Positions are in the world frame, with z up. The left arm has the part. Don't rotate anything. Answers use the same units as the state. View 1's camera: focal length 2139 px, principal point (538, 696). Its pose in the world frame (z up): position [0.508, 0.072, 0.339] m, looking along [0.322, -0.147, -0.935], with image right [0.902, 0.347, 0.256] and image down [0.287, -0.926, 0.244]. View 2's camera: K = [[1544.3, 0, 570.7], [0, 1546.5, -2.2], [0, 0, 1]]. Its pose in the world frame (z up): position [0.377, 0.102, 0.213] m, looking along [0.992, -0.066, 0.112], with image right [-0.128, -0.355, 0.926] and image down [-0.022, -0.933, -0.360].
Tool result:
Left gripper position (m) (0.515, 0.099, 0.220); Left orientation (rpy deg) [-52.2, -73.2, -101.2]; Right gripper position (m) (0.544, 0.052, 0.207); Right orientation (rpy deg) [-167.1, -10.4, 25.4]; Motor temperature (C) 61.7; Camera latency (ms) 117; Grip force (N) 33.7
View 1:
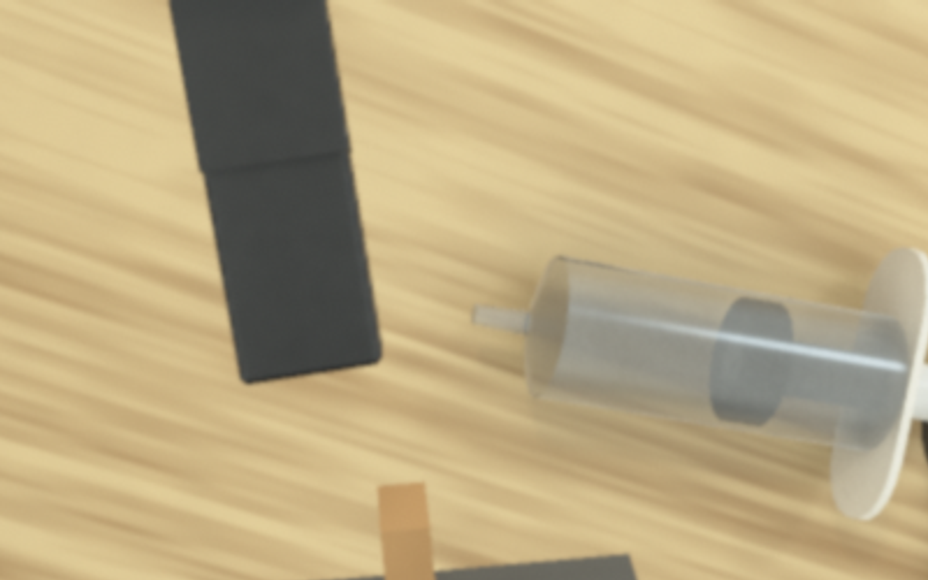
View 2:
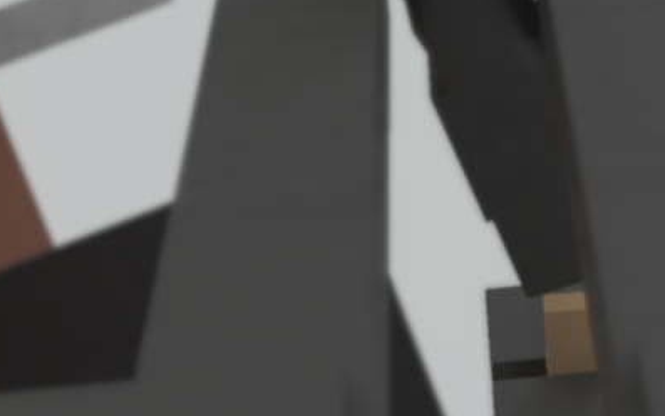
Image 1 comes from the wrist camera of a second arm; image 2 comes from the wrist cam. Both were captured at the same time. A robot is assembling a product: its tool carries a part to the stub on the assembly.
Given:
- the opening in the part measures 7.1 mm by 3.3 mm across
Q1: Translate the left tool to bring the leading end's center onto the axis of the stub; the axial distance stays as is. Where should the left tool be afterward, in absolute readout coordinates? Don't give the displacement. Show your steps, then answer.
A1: Now at (0.515, 0.099, 0.220)
Move by (0.004, 0.002, 0.001)
x: 0.515 + 0.004 = 0.519
y: 0.099 + 0.002 = 0.101
z: 0.220 + 0.001 = 0.221
Answer: (0.519, 0.101, 0.221)

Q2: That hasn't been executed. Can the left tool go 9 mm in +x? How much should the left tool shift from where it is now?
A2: (0.009, 0.000, 0.000)
